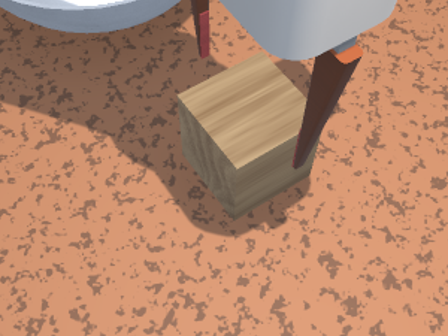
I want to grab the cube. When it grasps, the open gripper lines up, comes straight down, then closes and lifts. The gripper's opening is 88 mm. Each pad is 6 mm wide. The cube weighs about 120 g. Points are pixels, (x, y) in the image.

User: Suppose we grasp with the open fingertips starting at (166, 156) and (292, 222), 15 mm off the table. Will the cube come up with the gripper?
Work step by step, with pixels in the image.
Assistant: Way in: clear.
The fingers overlap it by 44 mm from their tips.
They meet a corner or a slope.
That's too steep for friction to hold.
Answer: No
